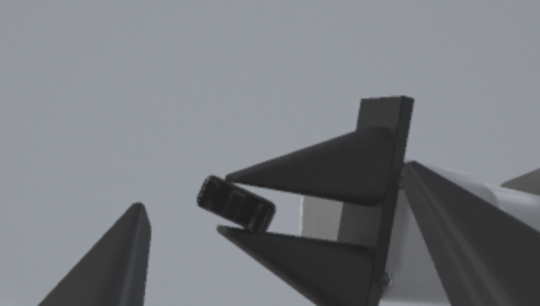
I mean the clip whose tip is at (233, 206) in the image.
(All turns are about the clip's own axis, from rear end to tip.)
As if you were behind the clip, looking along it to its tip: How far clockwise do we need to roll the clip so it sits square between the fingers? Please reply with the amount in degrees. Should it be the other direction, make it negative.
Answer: 15
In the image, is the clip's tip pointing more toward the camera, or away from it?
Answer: Toward
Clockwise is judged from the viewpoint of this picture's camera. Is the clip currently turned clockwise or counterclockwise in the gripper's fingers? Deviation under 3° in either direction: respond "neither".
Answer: Clockwise
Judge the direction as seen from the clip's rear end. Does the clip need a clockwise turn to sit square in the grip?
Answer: Yes
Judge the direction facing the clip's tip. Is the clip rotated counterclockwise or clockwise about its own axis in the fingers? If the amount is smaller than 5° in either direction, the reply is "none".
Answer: Clockwise
